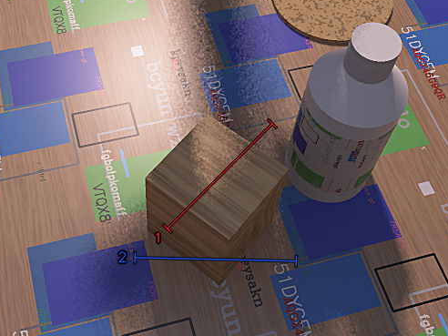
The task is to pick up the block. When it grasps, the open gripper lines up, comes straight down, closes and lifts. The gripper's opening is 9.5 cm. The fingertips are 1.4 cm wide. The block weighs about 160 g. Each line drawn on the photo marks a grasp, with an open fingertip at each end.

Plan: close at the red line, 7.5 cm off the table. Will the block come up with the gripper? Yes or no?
No
